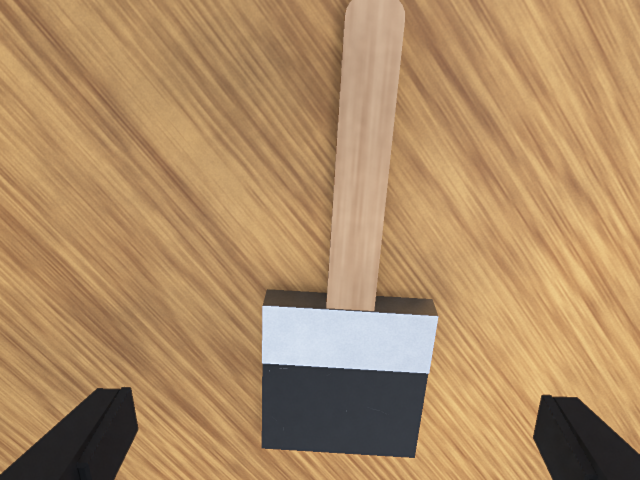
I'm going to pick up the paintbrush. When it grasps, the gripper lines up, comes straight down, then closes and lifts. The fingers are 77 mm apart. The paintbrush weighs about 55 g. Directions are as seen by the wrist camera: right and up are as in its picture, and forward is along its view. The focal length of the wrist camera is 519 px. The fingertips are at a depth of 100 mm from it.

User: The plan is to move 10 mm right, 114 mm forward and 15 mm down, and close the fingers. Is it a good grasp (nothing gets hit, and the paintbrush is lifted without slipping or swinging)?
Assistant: Yes

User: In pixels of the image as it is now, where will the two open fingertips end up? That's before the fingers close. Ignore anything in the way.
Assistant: (257, 355) and (444, 358)

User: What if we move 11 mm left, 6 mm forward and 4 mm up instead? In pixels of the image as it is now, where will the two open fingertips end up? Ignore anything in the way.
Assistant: (93, 377) and (470, 384)

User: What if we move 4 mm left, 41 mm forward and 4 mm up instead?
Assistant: (173, 344) and (456, 348)

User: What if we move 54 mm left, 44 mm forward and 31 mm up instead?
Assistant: (0, 245) and (274, 248)

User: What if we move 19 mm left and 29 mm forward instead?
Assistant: (99, 370) and (408, 375)

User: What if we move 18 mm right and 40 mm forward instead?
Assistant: (255, 359) and (541, 364)

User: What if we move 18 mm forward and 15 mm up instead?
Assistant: (163, 318) and (502, 323)
